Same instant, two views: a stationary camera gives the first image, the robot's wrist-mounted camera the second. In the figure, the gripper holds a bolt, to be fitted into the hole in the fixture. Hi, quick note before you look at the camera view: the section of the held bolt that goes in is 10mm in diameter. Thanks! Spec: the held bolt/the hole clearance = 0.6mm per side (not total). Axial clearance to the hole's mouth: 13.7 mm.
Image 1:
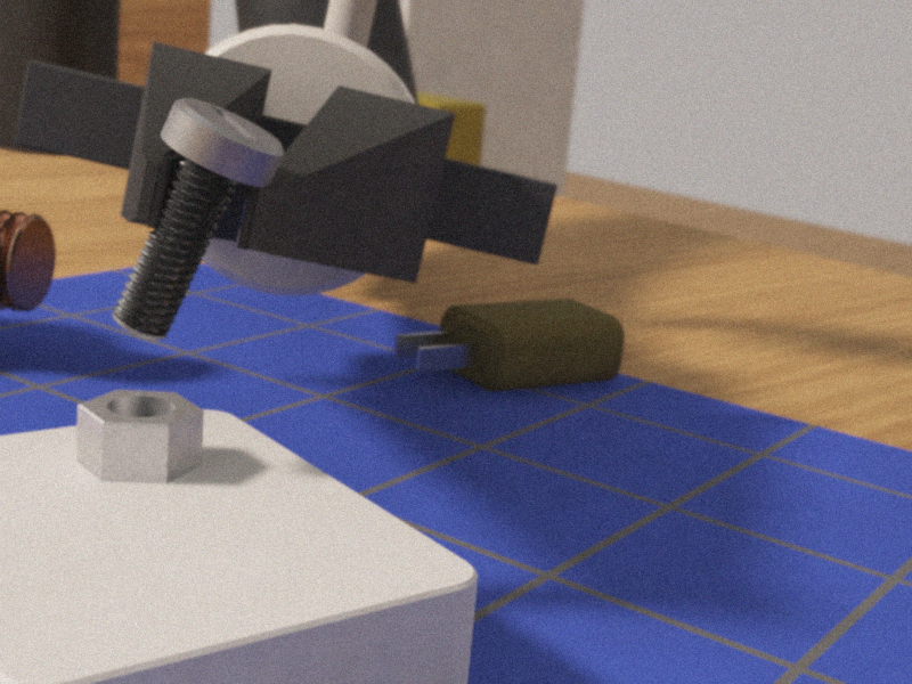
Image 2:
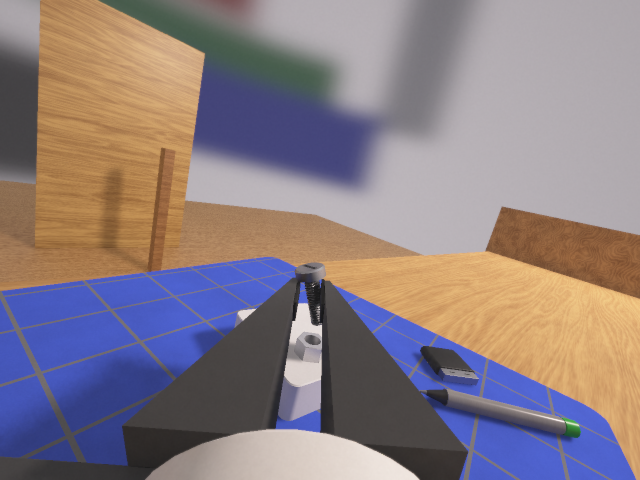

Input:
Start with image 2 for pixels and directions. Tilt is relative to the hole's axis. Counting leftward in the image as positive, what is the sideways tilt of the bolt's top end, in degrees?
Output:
22°

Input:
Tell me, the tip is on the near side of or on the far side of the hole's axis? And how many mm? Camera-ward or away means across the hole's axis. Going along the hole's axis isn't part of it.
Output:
near side, 0.5 mm

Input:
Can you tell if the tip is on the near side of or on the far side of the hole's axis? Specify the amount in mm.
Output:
near side, 0.5 mm
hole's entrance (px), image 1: [141, 406]
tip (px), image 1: [138, 326]
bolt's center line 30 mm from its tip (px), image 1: [212, 166]
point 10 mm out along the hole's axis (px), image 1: [142, 349]
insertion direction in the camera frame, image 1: [-0.09, 0.96, 0.26]
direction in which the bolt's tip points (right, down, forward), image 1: [-0.45, 0.86, 0.23]
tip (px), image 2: [318, 322]
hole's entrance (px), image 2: [312, 339]
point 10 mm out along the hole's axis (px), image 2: [315, 326]
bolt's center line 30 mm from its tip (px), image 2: [311, 278]
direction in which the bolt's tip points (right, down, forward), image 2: [0.15, 0.97, 0.21]
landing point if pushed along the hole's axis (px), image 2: [313, 340]
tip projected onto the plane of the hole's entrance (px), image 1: [136, 404]

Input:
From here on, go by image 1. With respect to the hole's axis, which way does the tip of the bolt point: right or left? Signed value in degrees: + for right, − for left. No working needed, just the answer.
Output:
-21

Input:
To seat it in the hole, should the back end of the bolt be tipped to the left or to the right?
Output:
left
